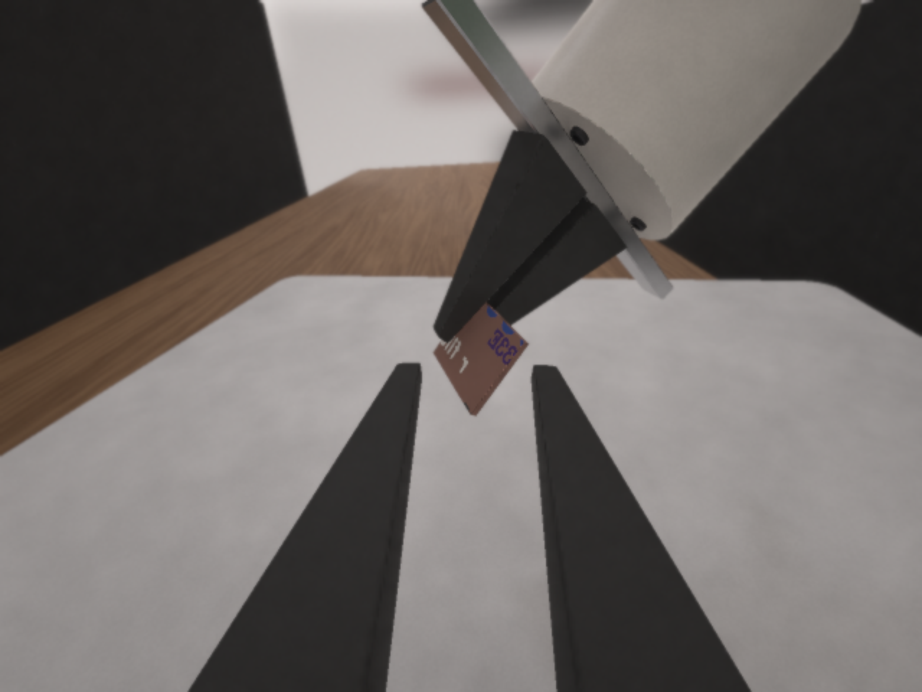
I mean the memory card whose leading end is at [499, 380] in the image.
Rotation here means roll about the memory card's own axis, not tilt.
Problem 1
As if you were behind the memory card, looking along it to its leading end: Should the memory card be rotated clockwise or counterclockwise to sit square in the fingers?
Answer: counterclockwise
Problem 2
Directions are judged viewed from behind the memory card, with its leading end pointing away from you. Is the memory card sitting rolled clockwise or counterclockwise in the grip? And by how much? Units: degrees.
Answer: clockwise, 7.1°
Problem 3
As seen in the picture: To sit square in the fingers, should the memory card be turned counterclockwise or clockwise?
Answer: clockwise
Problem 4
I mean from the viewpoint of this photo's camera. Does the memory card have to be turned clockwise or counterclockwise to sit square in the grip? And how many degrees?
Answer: clockwise, 7.1°
